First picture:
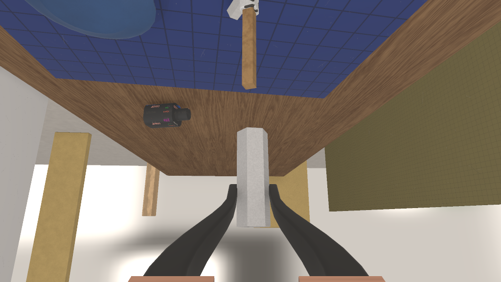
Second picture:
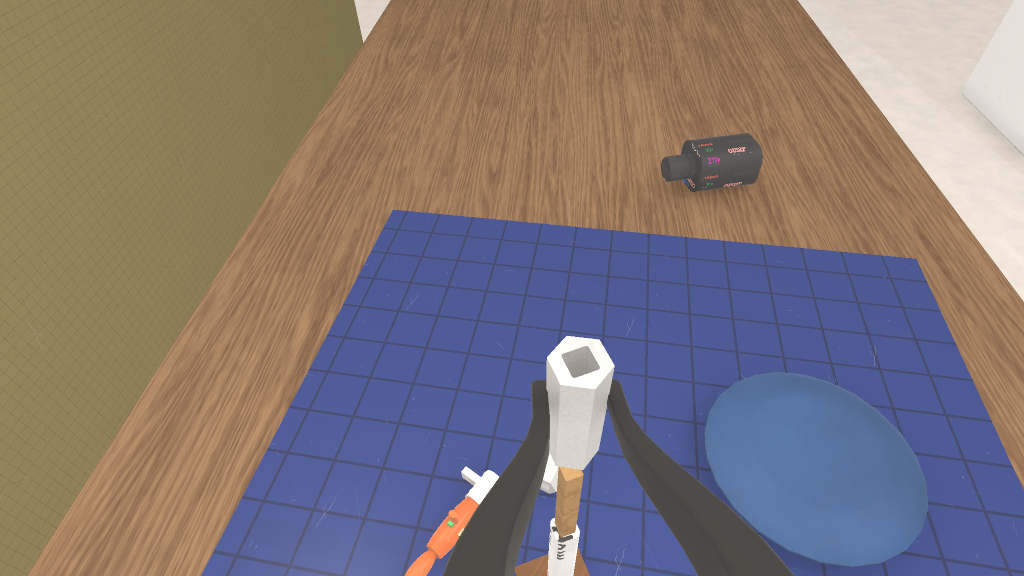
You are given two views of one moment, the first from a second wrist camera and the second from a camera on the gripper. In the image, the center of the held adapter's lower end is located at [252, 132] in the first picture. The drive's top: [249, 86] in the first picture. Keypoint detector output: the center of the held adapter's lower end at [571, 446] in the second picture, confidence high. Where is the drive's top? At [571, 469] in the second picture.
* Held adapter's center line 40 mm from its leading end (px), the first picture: [253, 217]
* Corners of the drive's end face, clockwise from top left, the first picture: [241, 84], [252, 82], [256, 87], [245, 89]
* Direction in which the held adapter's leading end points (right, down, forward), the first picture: [-0.01, -0.94, 0.33]
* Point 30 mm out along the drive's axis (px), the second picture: [576, 420]
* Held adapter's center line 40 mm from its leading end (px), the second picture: [579, 370]
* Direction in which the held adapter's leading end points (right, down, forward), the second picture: [0.04, 0.64, 0.76]
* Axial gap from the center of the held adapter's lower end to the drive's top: 27.9 mm
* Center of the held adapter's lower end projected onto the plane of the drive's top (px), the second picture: [567, 489]
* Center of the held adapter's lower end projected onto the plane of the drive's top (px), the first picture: [252, 80]
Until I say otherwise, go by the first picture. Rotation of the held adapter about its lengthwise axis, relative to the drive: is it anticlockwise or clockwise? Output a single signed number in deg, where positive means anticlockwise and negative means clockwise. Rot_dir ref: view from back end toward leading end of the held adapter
+0.8
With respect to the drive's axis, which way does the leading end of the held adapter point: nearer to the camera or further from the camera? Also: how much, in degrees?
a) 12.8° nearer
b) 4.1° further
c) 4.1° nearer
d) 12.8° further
b
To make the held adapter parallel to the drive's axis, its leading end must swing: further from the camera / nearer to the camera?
Nearer
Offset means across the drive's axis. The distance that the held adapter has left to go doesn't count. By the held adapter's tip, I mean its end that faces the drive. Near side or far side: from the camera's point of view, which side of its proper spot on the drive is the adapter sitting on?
Near side
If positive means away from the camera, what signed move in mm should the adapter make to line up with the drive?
+6.8 mm
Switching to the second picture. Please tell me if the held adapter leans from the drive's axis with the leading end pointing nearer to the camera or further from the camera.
Further
